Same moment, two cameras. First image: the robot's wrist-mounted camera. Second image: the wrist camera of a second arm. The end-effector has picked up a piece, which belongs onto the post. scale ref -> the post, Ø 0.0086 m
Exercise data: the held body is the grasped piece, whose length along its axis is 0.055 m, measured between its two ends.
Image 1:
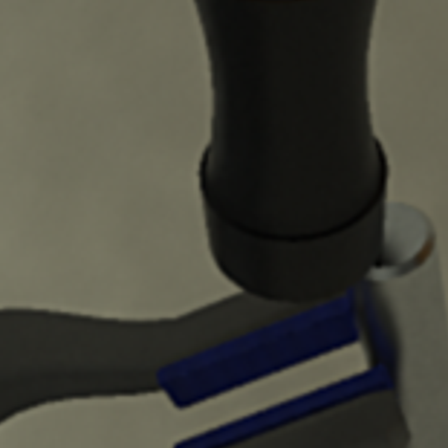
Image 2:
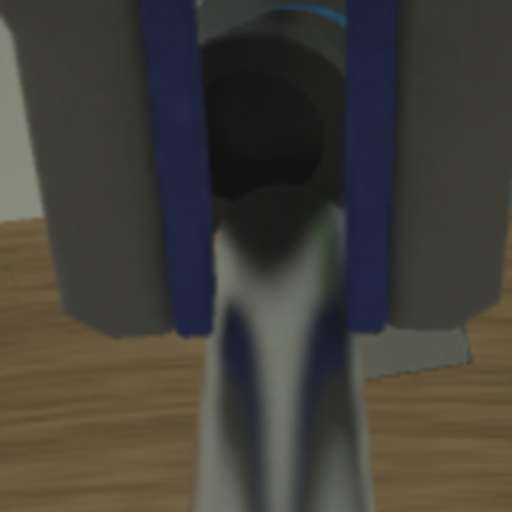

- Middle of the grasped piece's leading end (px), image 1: (295, 233)
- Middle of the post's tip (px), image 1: (383, 234)
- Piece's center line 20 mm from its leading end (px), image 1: (288, 52)
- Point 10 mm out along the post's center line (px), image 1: (365, 150)
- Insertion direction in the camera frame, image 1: [0.19, 0.47, 0.86]
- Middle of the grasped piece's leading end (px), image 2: (250, 138)
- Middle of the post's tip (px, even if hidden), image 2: (283, 237)
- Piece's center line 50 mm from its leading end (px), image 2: (310, 55)
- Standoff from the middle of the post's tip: 1 mm
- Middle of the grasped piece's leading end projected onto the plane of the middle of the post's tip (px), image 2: (250, 146)
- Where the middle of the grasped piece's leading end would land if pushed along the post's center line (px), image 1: (299, 244)
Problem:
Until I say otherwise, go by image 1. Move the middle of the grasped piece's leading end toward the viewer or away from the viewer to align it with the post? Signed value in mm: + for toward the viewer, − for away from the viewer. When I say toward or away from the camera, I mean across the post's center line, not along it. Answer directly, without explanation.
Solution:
+1
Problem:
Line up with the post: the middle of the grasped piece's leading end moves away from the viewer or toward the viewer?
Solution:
Toward
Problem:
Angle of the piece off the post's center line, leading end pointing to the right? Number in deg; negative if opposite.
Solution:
-10
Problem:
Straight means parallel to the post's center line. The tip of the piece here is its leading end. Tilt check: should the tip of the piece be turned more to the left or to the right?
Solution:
right
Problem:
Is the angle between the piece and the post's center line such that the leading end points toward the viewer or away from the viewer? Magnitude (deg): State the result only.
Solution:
Away, 4°
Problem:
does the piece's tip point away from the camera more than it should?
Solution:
yes
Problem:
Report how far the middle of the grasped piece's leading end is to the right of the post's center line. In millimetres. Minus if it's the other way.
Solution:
-7
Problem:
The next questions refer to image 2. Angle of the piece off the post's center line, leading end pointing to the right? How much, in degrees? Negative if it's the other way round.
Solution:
-6
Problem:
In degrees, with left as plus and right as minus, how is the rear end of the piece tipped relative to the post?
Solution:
-6°
